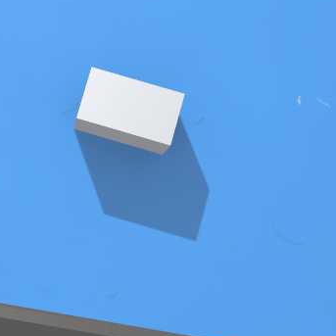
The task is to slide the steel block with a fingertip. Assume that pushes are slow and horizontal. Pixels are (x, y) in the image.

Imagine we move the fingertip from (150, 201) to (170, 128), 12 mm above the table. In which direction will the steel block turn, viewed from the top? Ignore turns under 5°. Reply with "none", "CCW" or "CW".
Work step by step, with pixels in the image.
In the image, it goes mostly up.
The center of mass is at (127, 111).
The push's line passes right of the center of mass.
Pushing up, right of the center of mass, turns it counterclockwise.
Answer: CCW
